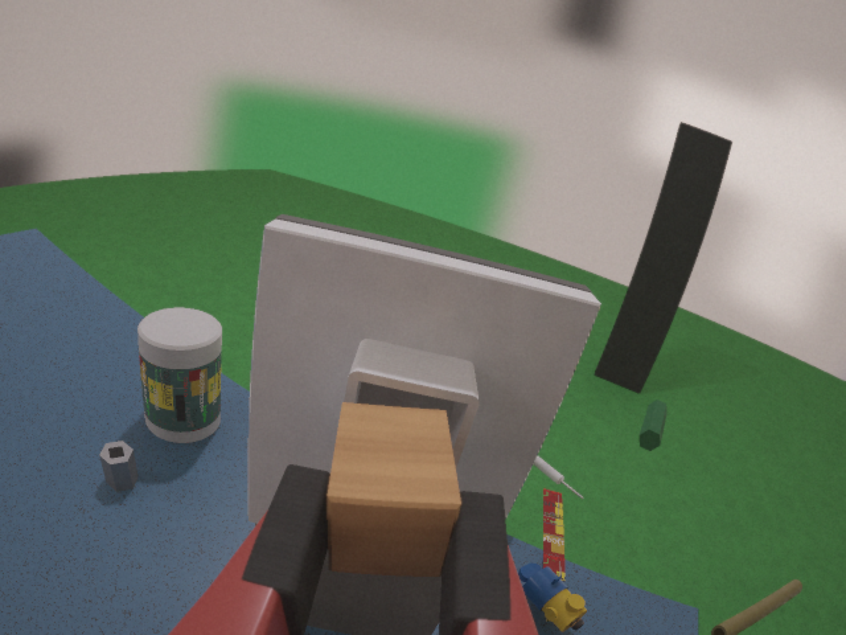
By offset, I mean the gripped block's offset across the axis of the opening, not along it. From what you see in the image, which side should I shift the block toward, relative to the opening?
The right
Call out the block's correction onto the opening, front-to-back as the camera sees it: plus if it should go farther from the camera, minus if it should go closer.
-1 mm
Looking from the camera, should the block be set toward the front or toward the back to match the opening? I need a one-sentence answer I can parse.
It should be set toward the front.
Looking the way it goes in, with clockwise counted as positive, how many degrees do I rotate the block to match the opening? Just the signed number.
+6
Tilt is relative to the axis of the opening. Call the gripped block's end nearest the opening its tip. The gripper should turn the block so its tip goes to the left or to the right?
So the tip goes to the right.
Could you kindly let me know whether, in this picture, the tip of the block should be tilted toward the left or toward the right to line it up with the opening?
The tip should be tilted toward the right.
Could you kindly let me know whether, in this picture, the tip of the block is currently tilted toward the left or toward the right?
The tip is tilted toward the left.
